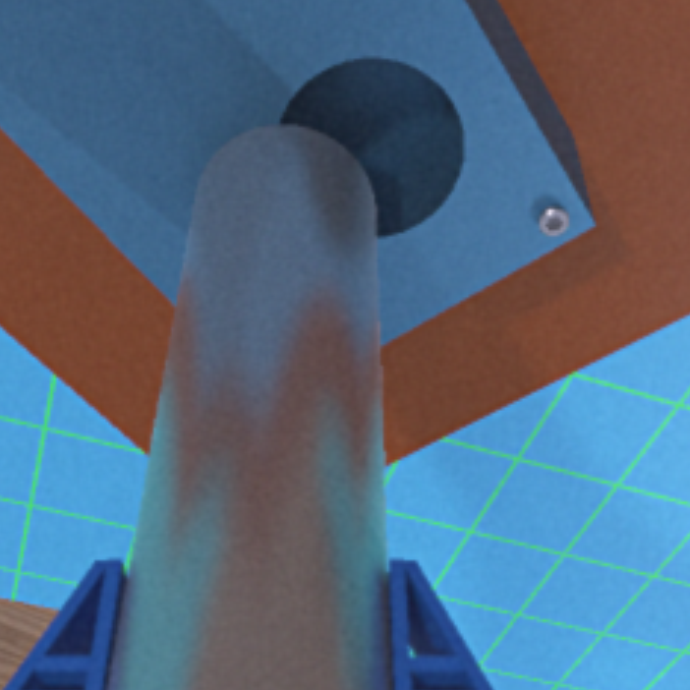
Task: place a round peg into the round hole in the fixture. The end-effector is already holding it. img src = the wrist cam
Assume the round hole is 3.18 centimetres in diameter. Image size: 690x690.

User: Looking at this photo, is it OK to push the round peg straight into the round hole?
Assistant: No. Swing the round peg's tail end 4° away from the viewer, pivoting on its tip. Move the round peg 14.3 mm to the right and 10.6 mm toward the viewer. Then slide it straight in.

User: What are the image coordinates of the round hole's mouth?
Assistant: (369, 154)

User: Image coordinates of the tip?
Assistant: (285, 215)

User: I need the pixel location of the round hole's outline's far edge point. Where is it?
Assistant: (366, 238)

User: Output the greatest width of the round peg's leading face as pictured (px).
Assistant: 181

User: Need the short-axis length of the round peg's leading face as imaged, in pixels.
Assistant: 168

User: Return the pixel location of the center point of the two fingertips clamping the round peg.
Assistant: (258, 589)

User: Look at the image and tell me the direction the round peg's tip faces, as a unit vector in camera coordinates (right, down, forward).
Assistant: [0.01, -0.76, 0.66]

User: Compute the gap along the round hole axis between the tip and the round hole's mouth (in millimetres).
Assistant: 1.2

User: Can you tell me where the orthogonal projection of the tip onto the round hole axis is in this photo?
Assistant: (369, 158)

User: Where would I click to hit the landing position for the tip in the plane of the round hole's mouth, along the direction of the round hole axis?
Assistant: (285, 211)

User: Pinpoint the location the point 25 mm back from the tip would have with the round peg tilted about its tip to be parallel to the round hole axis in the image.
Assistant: (281, 303)
